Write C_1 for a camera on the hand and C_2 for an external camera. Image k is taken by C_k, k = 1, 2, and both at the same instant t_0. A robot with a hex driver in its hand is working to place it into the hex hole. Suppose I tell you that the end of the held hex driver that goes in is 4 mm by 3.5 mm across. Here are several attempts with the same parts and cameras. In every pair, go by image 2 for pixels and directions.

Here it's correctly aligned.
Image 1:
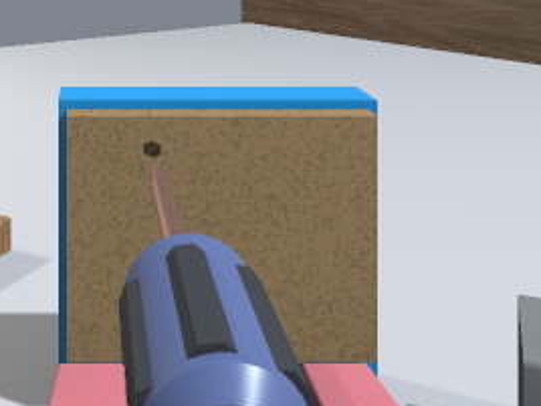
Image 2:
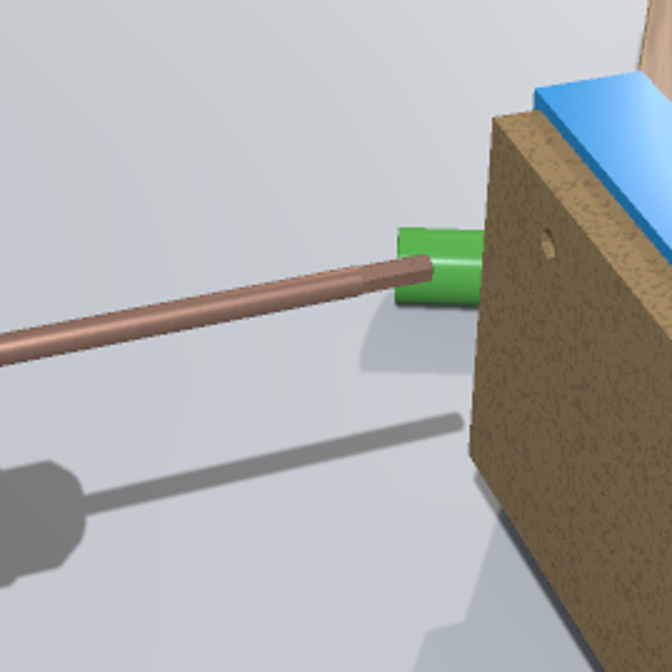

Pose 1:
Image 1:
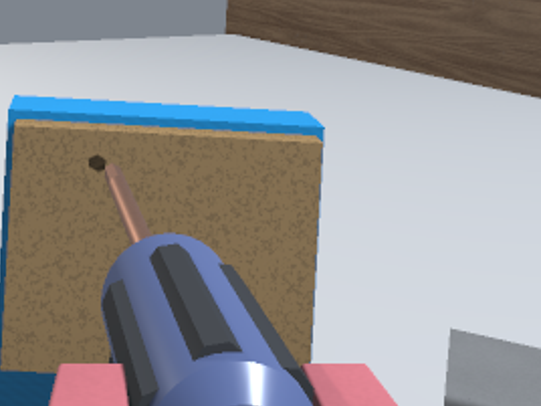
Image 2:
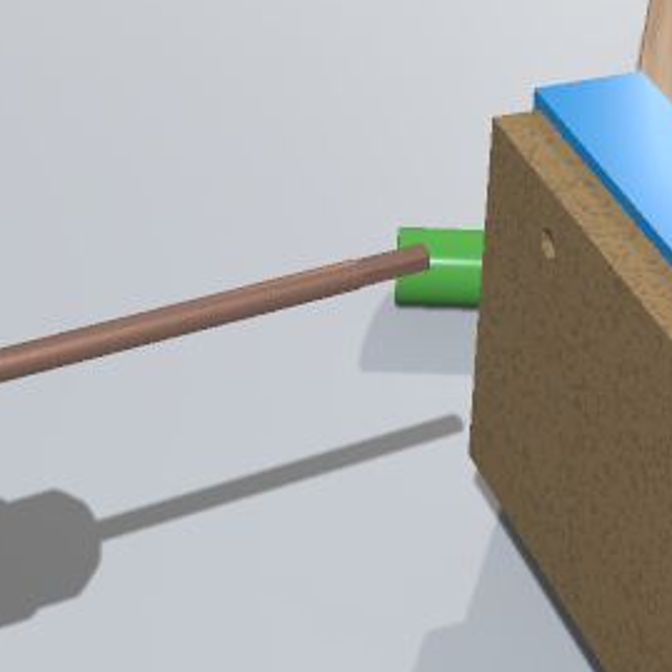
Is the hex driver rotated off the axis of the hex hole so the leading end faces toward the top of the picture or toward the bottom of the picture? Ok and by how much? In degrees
Up, 3 degrees
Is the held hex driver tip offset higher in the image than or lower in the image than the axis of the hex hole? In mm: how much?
Higher, 1.5 mm
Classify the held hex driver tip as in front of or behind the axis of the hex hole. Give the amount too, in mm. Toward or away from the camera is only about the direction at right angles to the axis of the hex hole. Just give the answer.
In front, 4.9 mm
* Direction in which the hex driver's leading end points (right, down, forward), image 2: [0.85, -0.16, 0.50]

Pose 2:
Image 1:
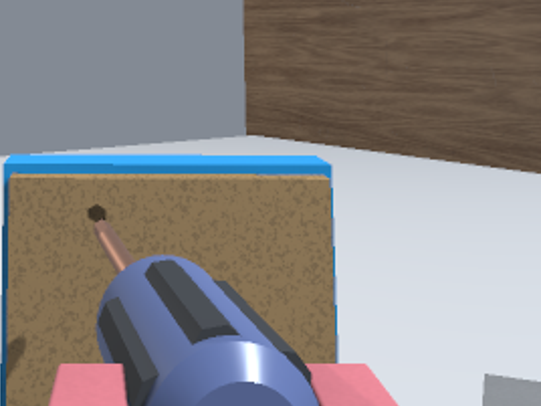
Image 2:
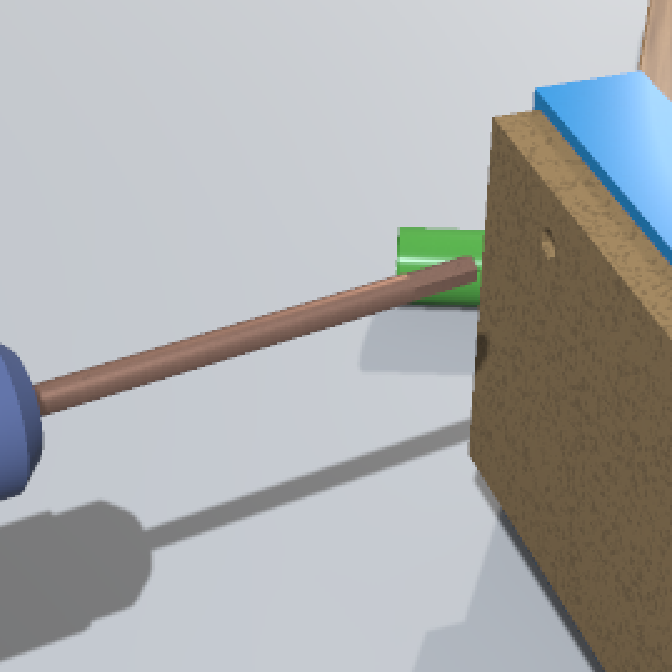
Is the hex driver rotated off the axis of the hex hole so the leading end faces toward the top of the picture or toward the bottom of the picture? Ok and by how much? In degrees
Up, 5 degrees
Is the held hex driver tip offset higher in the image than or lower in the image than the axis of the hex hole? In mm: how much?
Lower, 1.3 mm
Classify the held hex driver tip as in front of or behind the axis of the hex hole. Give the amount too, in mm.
In front, 0.6 mm
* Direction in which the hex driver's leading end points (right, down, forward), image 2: [0.83, -0.18, 0.53]

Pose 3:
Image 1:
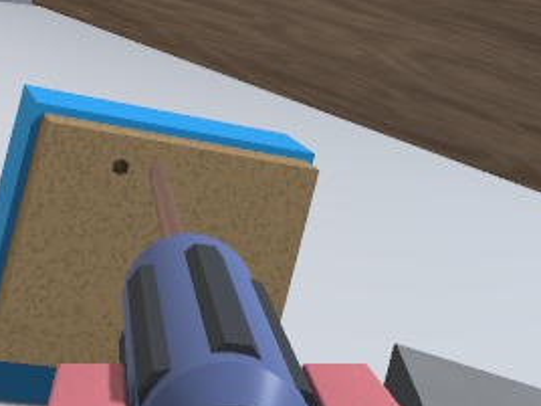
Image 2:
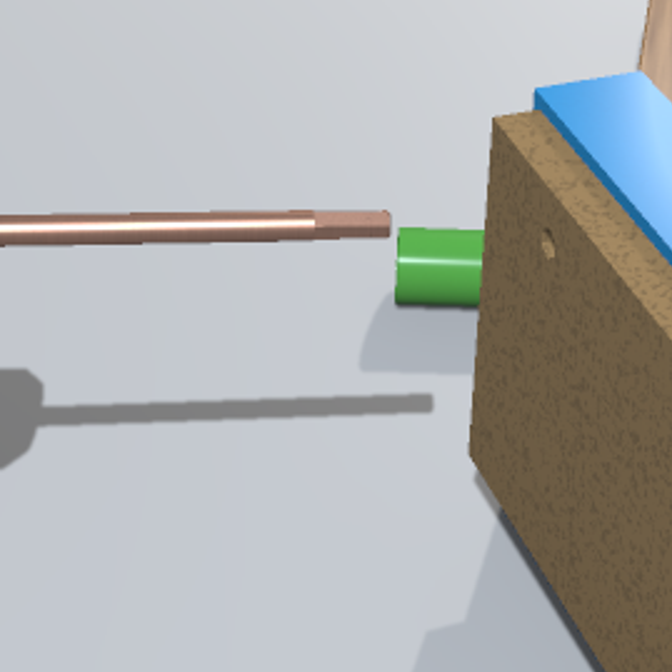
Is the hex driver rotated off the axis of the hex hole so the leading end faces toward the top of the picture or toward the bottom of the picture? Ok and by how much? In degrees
Down, 10 degrees
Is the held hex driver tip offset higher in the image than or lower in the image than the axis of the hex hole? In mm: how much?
Higher, 6.5 mm
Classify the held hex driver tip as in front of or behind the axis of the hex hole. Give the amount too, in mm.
In front, 4.1 mm
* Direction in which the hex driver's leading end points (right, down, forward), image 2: [0.98, 0.01, 0.19]
